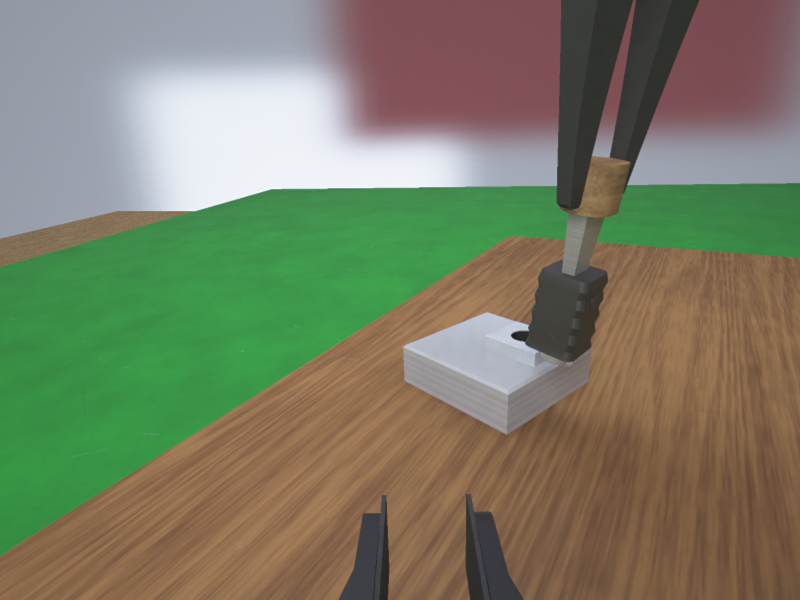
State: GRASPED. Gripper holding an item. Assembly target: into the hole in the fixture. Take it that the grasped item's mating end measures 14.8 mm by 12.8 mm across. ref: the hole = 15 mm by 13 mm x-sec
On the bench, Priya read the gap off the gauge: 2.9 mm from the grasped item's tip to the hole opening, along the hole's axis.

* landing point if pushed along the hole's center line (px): (554, 365)
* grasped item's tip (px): (555, 358)
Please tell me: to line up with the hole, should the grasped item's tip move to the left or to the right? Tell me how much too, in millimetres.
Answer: 13.8 mm left
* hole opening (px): (525, 336)
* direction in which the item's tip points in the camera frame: [-0.07, 0.91, 0.40]
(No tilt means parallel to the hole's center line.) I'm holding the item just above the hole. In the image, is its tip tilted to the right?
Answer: No
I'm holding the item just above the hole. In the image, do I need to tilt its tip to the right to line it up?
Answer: Yes
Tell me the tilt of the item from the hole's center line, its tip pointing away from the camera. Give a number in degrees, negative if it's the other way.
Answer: 2.1
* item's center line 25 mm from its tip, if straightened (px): (558, 304)
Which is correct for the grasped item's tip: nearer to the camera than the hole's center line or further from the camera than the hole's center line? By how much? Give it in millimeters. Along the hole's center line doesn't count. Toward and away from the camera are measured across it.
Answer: 29.0 mm nearer
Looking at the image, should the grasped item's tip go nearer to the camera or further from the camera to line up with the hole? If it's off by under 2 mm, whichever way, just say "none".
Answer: further
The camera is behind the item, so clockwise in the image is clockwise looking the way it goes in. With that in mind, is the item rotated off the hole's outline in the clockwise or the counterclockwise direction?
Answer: It's rotated off in the counterclockwise direction.
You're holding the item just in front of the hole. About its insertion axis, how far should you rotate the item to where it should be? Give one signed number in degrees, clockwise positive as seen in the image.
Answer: +7.3°
